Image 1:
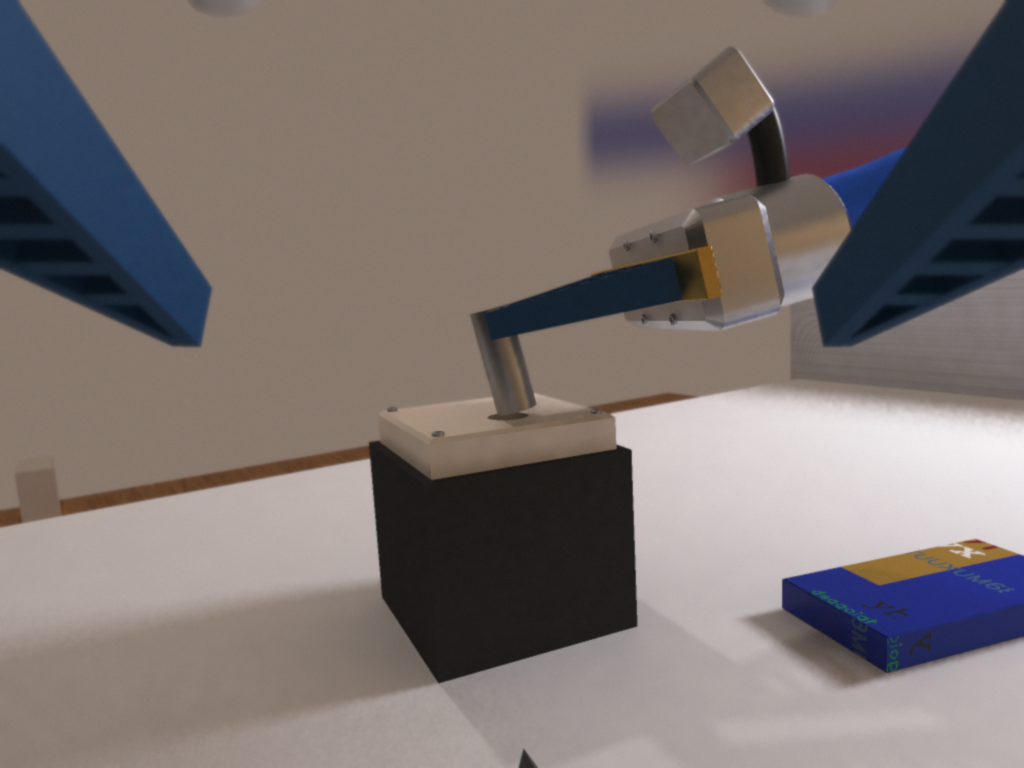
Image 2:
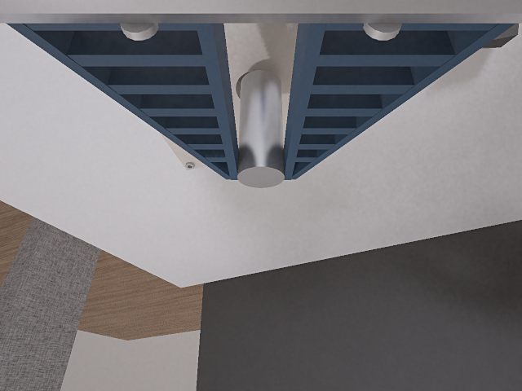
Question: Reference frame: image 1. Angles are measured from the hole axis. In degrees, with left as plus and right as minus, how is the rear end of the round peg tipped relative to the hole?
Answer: +12°
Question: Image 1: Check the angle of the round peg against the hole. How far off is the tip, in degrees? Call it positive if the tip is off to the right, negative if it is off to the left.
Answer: +12°
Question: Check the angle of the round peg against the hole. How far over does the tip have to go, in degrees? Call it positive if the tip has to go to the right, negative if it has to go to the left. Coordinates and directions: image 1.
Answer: -12°
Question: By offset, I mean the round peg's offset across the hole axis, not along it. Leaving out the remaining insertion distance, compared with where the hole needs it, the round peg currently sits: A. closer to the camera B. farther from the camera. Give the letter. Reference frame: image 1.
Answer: A
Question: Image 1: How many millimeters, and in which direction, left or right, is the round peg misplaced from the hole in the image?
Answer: 3.9 mm, right
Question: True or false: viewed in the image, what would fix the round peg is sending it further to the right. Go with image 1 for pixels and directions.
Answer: False
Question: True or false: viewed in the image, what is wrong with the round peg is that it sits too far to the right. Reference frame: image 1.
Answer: True
